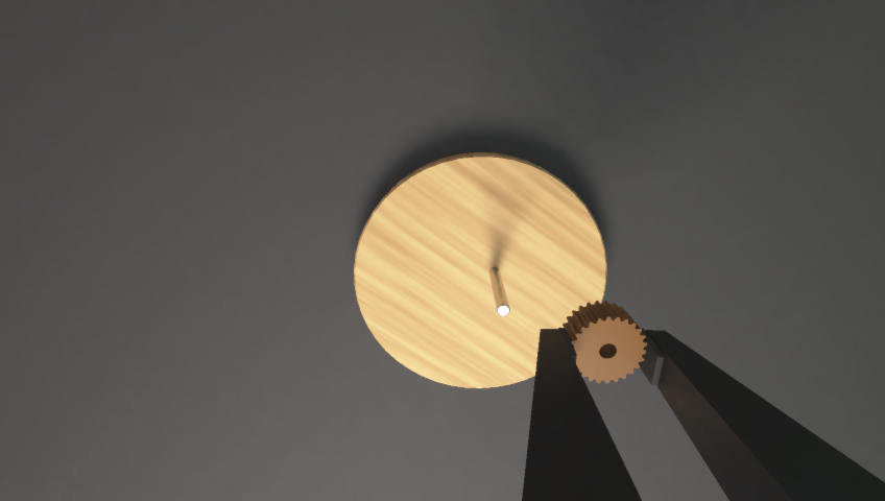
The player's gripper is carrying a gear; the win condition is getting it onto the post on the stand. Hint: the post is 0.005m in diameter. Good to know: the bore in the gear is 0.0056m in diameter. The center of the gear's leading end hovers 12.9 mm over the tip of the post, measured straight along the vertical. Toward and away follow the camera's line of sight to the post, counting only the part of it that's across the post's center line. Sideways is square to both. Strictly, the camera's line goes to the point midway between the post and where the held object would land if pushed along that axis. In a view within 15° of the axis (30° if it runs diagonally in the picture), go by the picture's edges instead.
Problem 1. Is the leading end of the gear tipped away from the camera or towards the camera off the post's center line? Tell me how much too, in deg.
0°

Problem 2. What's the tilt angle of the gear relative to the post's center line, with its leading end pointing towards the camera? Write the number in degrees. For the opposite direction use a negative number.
0

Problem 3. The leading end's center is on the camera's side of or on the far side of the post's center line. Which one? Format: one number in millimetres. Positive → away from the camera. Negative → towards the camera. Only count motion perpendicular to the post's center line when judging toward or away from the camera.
14.3

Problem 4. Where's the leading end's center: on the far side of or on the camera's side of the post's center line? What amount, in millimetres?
far side, 14.3 mm

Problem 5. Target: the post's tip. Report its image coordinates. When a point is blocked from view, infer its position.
(503, 310)

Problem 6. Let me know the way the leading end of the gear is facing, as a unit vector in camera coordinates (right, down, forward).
[0.02, -0.33, 0.94]

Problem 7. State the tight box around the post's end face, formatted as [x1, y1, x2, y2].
[496, 304, 510, 316]

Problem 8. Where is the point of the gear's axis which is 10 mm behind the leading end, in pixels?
(606, 348)

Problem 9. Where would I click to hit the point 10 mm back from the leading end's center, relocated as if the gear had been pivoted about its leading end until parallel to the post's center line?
(606, 348)

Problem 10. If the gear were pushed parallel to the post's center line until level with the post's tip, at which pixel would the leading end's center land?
(585, 315)

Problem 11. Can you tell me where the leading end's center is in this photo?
(596, 332)
